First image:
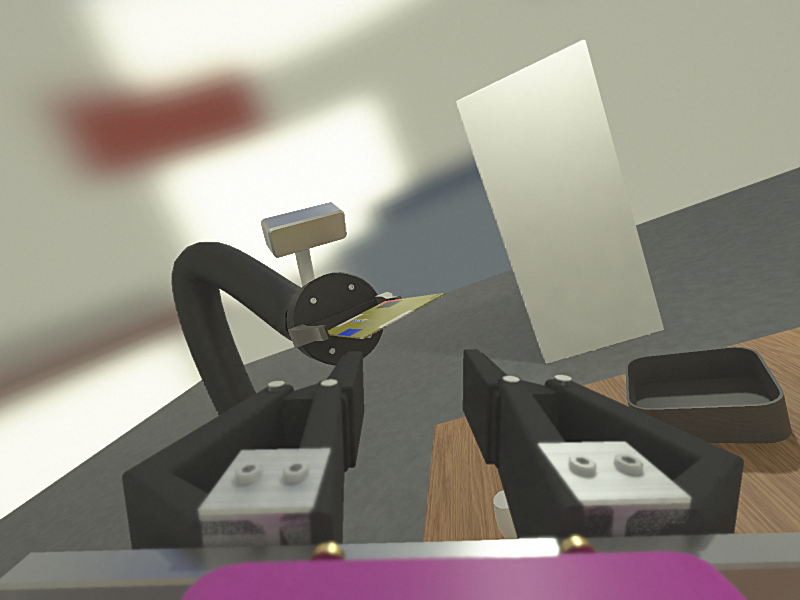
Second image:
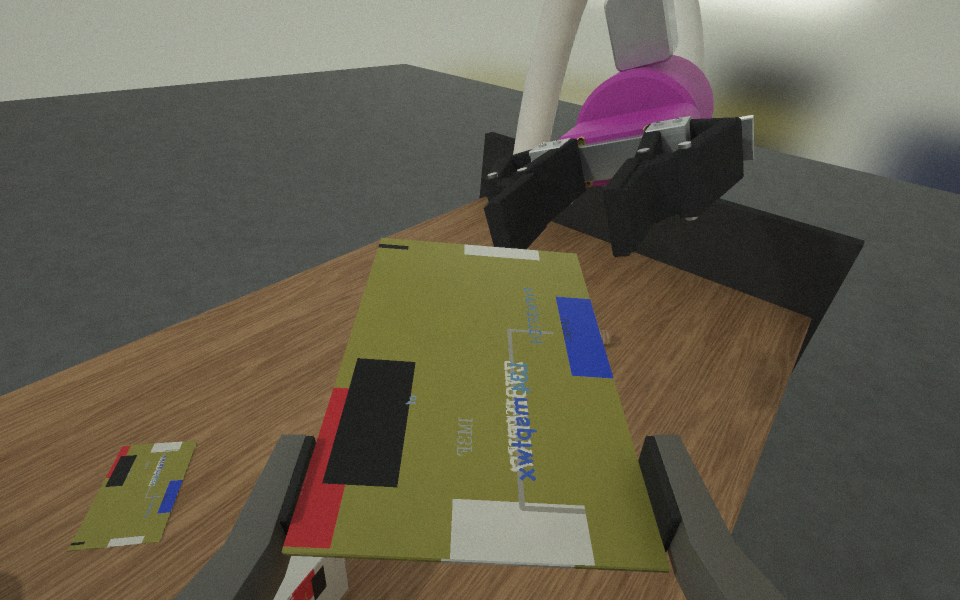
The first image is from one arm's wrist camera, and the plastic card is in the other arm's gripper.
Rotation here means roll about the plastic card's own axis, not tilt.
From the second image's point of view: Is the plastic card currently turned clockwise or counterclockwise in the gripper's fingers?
Clockwise
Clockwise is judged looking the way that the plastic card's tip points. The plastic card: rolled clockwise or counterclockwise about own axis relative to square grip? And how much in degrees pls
Clockwise, 5°
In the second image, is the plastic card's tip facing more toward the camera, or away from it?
Away
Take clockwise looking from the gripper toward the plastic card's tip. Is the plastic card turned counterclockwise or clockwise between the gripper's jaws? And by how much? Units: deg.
Clockwise, 5°
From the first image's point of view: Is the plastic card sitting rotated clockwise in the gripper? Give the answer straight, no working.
No
